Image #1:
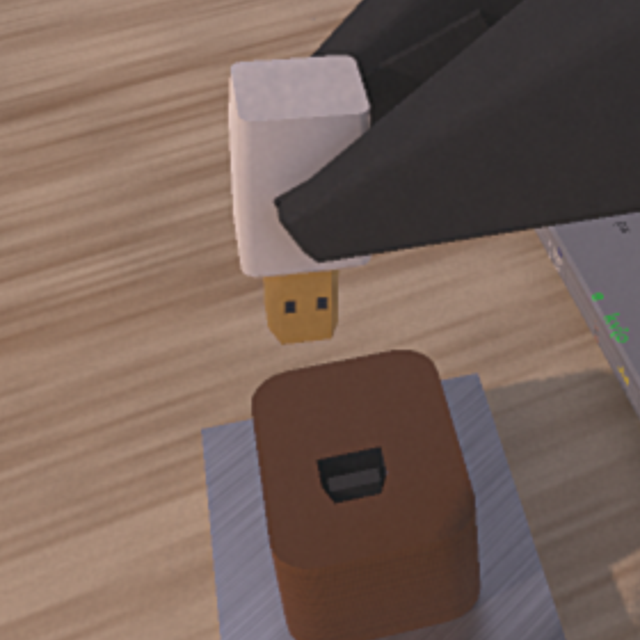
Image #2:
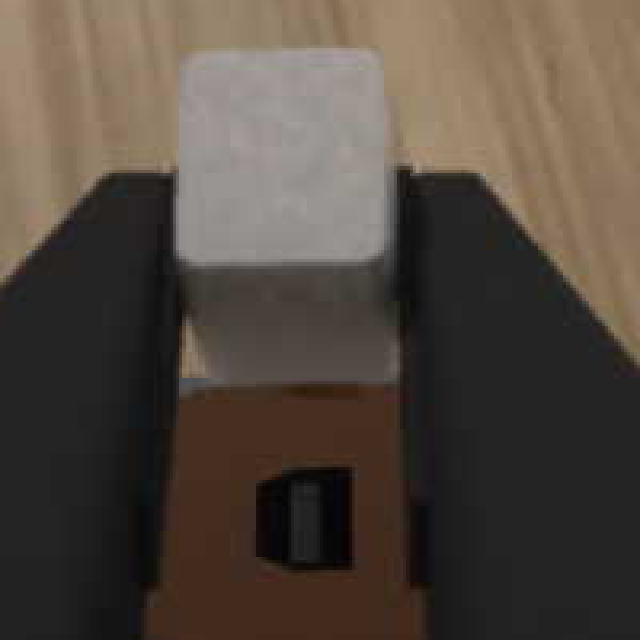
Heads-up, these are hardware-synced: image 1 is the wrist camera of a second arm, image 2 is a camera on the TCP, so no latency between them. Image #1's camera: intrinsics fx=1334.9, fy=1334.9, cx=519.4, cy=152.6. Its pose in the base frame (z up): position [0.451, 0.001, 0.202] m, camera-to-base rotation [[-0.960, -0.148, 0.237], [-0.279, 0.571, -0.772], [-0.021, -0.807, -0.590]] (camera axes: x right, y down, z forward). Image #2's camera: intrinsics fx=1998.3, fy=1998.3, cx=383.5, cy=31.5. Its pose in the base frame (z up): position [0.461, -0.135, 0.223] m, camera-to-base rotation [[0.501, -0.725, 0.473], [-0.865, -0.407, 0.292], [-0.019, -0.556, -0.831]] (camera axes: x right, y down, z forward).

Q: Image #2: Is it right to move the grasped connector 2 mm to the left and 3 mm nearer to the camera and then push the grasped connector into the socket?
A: Not yet. Swing the grasped connector's rear end 6 degrees further from the camera, pivoting on its tip. Then make that move, and guide it straight in.
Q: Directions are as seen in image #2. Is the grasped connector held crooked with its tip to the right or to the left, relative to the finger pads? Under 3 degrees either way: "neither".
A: neither
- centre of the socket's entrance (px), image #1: (353, 475)
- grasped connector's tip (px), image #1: (302, 321)
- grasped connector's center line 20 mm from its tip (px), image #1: (300, 180)
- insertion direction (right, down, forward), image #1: [0.02, 0.81, 0.59]
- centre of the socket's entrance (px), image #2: (304, 518)
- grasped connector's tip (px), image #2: (310, 343)
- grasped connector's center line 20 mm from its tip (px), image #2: (293, 233)
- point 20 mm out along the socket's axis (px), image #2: (289, 418)
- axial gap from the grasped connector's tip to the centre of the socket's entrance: 25 mm
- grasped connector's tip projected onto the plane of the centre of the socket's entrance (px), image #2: (326, 480)
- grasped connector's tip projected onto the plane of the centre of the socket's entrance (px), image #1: (326, 470)
